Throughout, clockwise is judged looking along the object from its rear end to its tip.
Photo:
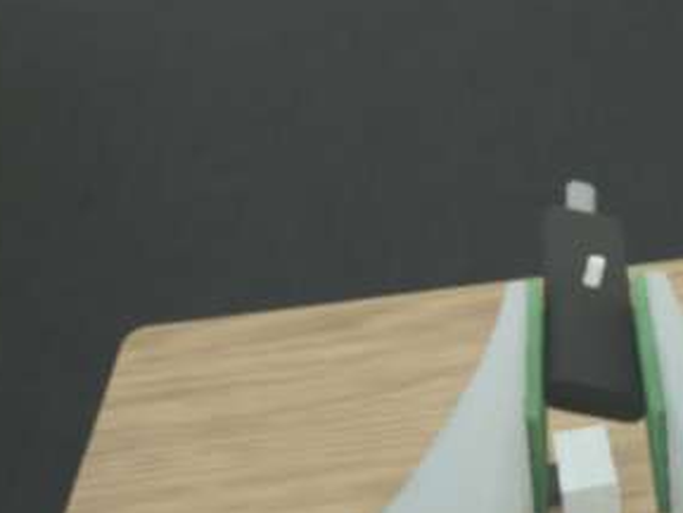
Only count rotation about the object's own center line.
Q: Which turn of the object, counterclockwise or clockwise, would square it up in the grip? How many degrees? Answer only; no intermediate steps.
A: 17° counterclockwise
